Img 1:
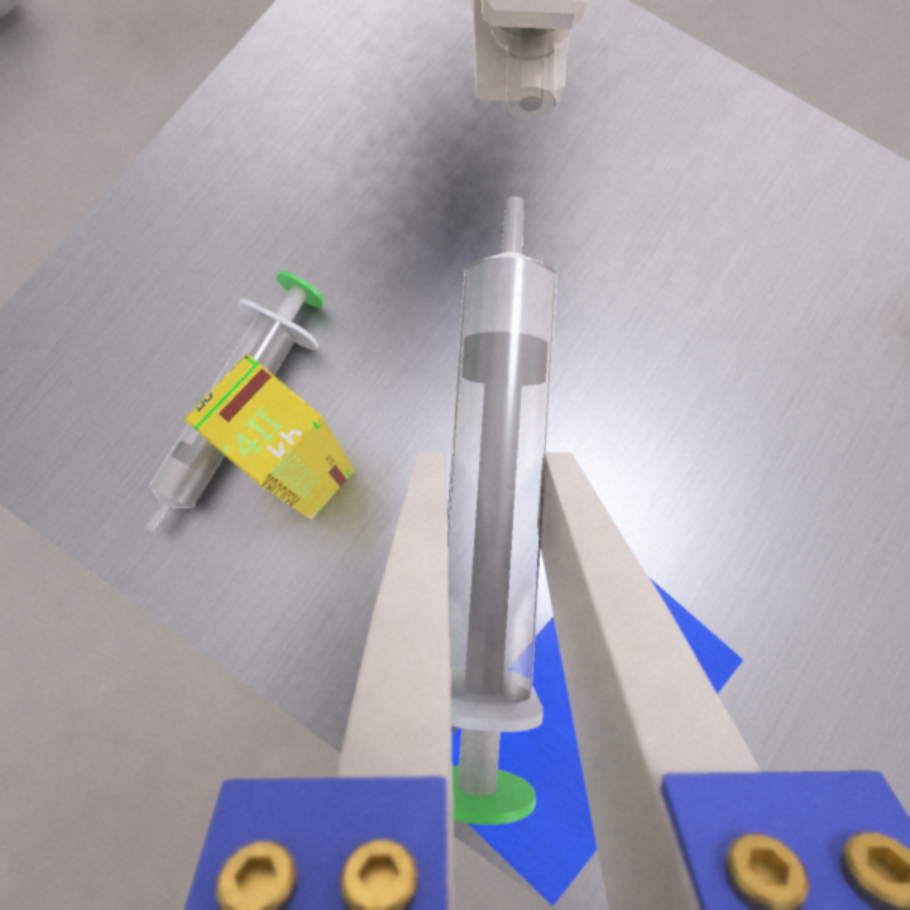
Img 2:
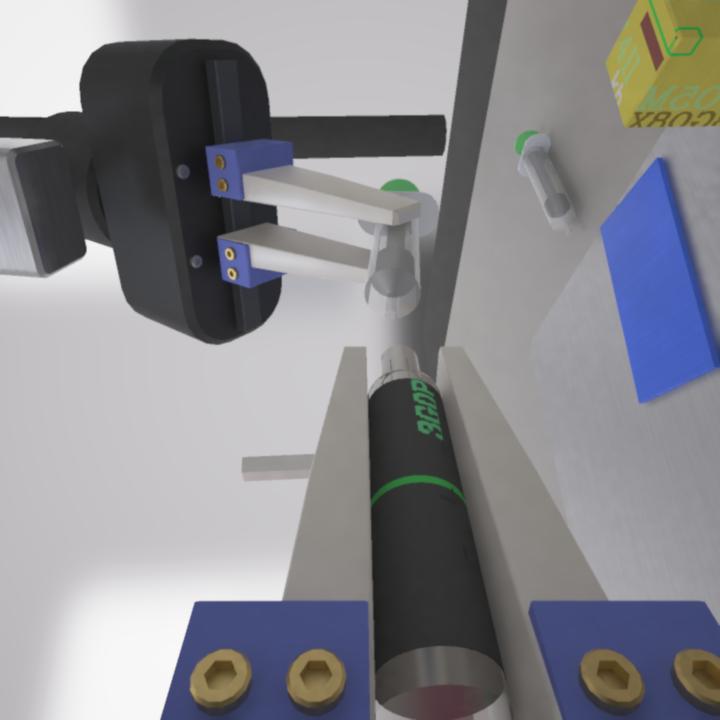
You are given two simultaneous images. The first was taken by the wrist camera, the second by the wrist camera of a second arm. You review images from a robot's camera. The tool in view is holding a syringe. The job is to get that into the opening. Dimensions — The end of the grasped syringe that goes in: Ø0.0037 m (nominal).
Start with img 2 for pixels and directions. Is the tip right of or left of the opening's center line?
Left
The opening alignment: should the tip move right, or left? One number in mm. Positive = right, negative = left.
1
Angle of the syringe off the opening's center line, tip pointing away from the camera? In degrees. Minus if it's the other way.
1.7
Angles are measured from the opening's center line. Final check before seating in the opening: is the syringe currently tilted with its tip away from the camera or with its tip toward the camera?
It is tilted with its tip 1.7° away from the camera.
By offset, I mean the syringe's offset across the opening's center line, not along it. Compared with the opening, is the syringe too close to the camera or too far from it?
Too close
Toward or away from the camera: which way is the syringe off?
Toward the camera
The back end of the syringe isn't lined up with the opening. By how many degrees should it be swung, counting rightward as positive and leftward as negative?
-4.9°
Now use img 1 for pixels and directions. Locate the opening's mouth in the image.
(530, 103)
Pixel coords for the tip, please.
(515, 200)
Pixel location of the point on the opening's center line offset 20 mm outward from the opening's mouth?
(529, 212)
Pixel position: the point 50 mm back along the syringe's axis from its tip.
(495, 502)
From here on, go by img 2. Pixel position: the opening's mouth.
(398, 361)
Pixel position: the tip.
(390, 315)
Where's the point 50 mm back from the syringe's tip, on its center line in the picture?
(395, 243)
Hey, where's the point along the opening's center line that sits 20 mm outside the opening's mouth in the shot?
(394, 321)
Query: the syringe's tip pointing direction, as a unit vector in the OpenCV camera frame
[-0.08, 0.54, -0.84]
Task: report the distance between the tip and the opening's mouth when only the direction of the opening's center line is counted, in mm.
18 mm
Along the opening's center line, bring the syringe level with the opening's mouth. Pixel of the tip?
(394, 351)
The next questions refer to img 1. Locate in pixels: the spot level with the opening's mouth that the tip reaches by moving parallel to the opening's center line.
(516, 99)
